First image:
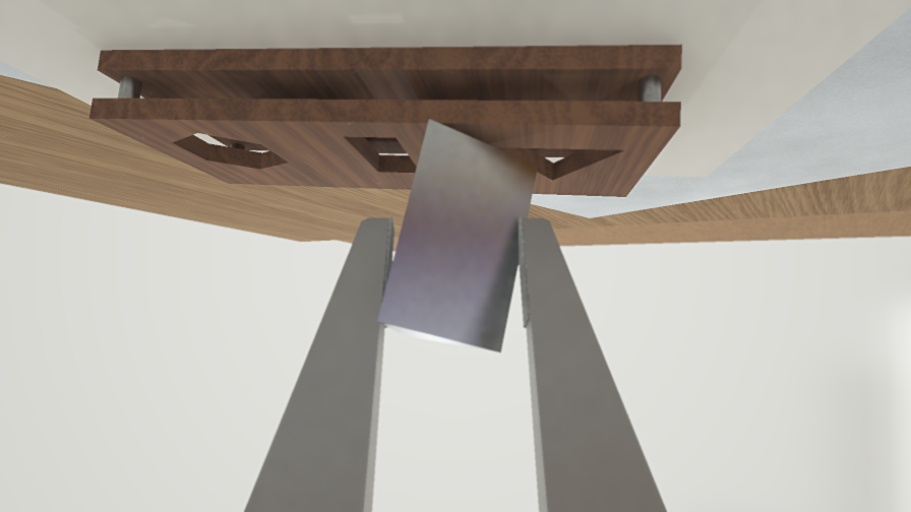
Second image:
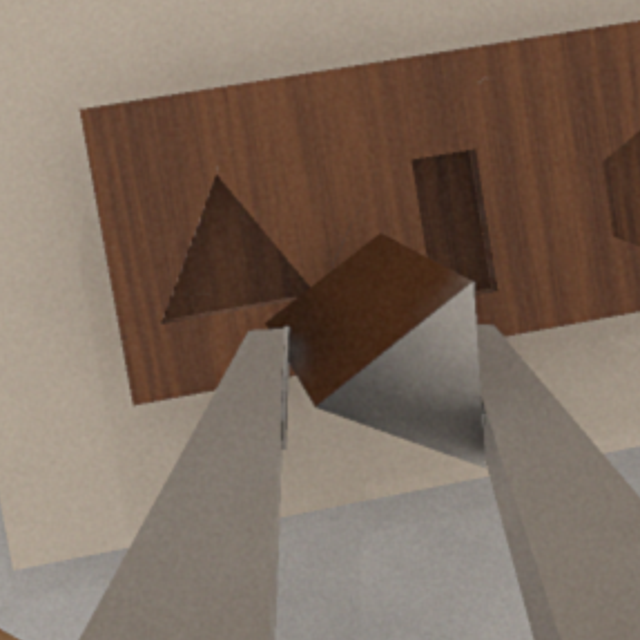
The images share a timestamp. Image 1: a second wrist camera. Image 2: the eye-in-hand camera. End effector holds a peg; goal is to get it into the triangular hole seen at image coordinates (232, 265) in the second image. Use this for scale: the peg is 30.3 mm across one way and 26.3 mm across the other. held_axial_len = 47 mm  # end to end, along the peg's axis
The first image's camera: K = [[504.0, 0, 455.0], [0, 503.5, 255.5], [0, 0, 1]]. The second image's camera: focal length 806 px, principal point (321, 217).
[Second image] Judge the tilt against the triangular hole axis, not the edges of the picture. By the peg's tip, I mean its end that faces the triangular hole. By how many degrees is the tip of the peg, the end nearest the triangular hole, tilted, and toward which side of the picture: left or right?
8.5° to the left
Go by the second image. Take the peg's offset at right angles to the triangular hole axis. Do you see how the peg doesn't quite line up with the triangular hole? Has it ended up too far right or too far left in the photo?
It's ended up too far right.
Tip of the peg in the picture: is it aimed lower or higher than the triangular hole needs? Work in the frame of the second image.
higher
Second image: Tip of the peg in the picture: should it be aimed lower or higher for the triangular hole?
lower
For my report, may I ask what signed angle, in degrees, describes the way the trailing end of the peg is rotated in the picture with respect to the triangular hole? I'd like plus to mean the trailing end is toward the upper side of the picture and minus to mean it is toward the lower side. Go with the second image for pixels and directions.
-5.9°
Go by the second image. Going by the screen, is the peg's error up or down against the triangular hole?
The error is down on the screen.
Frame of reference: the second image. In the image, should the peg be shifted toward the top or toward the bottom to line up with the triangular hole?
Toward the top
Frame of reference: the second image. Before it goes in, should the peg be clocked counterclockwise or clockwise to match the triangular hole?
counterclockwise
